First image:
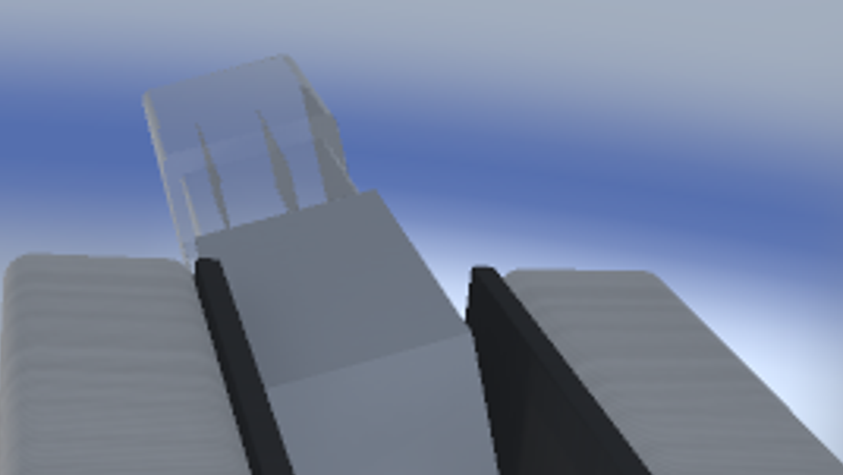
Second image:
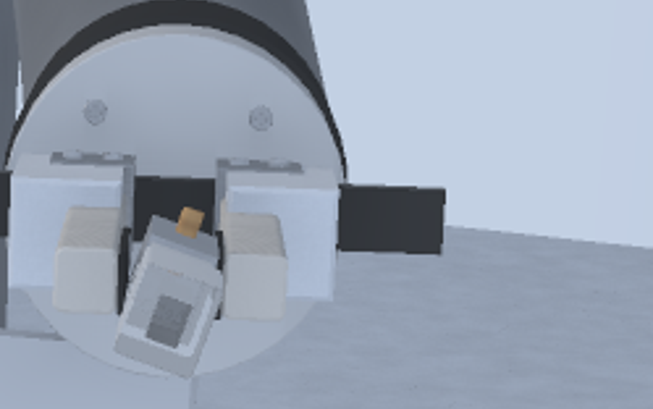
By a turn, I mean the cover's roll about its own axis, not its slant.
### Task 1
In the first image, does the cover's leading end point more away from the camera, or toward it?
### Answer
Away
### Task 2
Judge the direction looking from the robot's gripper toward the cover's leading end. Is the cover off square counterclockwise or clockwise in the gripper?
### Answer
Counterclockwise
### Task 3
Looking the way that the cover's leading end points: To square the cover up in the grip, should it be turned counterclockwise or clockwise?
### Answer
Clockwise
